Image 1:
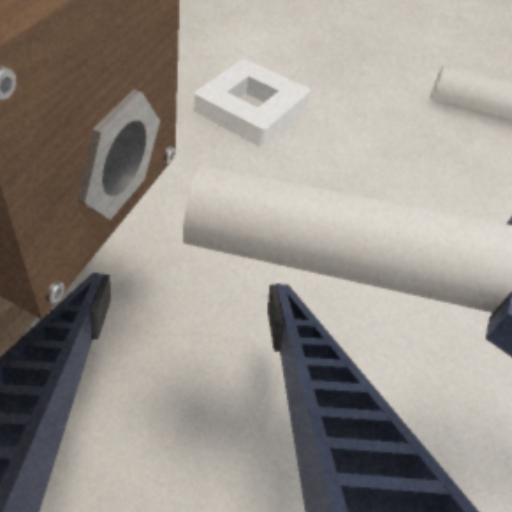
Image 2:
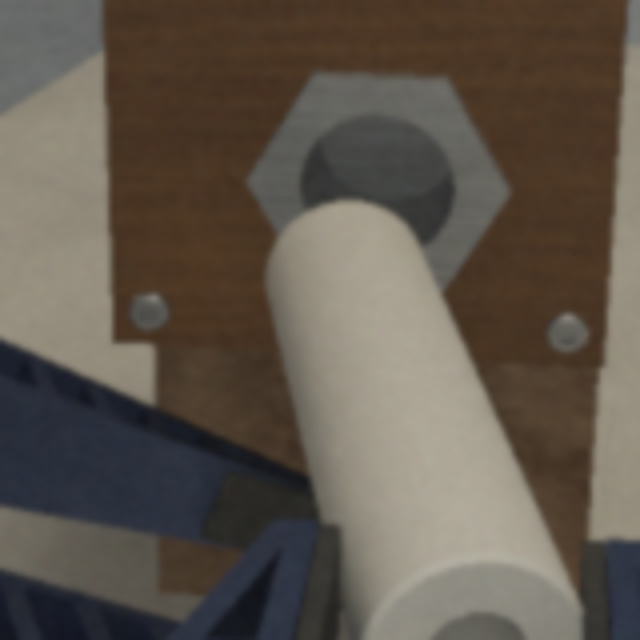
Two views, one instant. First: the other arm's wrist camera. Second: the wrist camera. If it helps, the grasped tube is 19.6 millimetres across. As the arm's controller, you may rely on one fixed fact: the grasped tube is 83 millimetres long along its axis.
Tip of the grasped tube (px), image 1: [193, 204]
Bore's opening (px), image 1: [125, 158]
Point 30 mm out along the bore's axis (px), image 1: [232, 202]
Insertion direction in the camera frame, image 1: [-0.87, -0.36, 0.33]
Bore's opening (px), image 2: [377, 188]
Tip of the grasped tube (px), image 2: [345, 276]
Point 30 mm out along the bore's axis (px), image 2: [356, 278]
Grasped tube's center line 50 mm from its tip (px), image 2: [411, 470]
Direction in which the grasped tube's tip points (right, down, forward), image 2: [-0.16, -0.33, 0.93]
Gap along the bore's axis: 20.7 mm
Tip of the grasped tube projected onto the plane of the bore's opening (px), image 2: [360, 214]
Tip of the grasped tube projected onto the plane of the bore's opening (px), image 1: [121, 174]

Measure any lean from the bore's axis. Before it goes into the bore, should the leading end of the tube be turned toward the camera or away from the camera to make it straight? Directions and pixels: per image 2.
toward

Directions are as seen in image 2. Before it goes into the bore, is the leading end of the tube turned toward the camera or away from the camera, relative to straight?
away

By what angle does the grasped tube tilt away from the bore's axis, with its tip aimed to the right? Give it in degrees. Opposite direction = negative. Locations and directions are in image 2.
-13

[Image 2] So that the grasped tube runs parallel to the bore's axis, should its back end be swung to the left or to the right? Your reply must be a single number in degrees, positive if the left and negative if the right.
13

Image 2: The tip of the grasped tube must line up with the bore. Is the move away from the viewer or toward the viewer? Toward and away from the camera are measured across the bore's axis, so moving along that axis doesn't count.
Toward

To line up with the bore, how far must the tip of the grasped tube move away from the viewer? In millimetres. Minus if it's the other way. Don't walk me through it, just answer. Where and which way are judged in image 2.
-4.2
